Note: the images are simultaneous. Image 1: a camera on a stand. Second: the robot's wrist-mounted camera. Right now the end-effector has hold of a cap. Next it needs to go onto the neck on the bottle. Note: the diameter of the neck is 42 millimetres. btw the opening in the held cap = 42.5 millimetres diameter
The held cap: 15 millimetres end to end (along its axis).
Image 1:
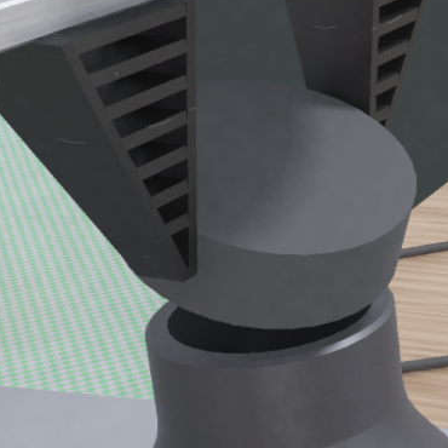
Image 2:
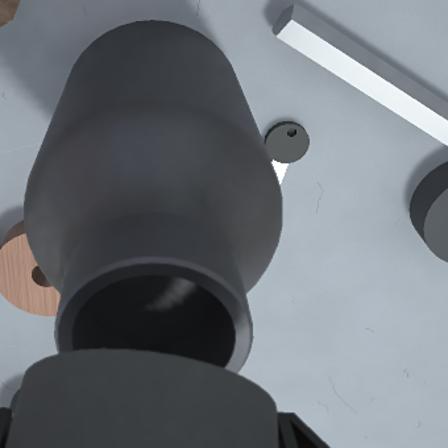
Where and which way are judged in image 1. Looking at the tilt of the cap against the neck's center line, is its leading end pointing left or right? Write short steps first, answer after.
Leading end at (259, 234)
10 mm back along its center line: (268, 187)
If it were straight, that would be at (251, 177)
The difference has a component of 15.2 px right
At about 6.22 px/mm, that's 15.2 / 6.22 = 2.4 mm
Its back end leans asin(2.4 / 10) = 14° that way, so its leading end points left
Answer: left
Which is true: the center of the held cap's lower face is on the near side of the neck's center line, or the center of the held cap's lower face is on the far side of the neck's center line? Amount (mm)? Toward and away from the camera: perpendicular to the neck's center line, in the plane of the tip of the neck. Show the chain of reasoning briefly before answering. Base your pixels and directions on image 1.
Image 1: leading end at (259, 234), neck at (270, 309)
Image 2: leading end at (148, 398), neck at (153, 340)
Let g be the gap along the axis, d the offset away from image 1's camera, and s the offset to the right in image 1
s ≈ -0.4 mm
In image 1 it looks 12.6 mm out along the axis: 0.92 g + 0.38 d = 12.6
In image 2 it looks -1.1 mm across the axis (right is positive): 0.8 d + 0.6 s = -1.1
Solving: g = 14.1 mm, d = -1.1 mm
Answer: near side, 1.1 mm
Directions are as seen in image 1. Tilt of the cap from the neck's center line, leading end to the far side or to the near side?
far side
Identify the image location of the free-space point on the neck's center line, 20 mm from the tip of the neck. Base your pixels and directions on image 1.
(256, 199)
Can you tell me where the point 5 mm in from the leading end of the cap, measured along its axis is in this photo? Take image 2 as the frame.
(144, 427)
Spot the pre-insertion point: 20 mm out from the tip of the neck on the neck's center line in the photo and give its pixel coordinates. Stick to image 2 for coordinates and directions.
(154, 425)
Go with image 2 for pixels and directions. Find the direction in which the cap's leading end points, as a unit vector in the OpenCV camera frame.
[0.12, -0.74, 0.67]
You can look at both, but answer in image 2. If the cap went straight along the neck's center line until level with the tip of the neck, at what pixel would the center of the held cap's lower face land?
(148, 342)
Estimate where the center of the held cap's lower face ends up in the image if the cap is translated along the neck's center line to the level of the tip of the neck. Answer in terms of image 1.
(268, 312)
